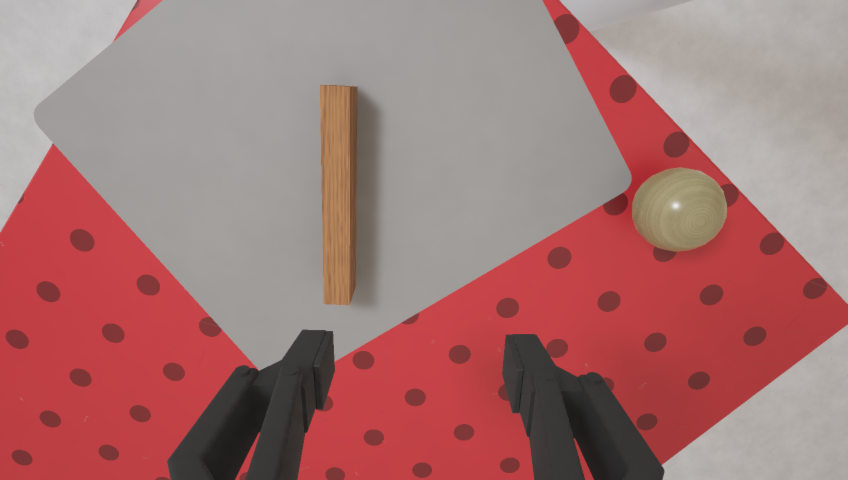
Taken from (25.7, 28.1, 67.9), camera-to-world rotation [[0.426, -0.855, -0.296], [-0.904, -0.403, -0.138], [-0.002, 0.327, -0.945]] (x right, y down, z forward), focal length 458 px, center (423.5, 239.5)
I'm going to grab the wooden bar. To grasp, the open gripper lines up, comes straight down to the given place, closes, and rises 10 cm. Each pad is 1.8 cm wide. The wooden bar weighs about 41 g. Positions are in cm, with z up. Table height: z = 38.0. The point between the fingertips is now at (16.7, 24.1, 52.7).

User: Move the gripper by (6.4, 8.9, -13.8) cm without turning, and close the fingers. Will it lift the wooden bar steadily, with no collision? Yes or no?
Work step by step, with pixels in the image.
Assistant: Open fingertips: (278, 84) and (386, 86)
Their height above the table: 0.9 cm
Way in: clear.
The fingers overlap it by 2.0 cm from their tips.
Width at the pads: 1.6 cm
Once gripped, the pads press on it head-on.
Weight: about 41 g
Center of mass: (340, 198), 6.5 cm horizontally from the middle of where it's gripped
The pads can hold that.
Answer: Yes
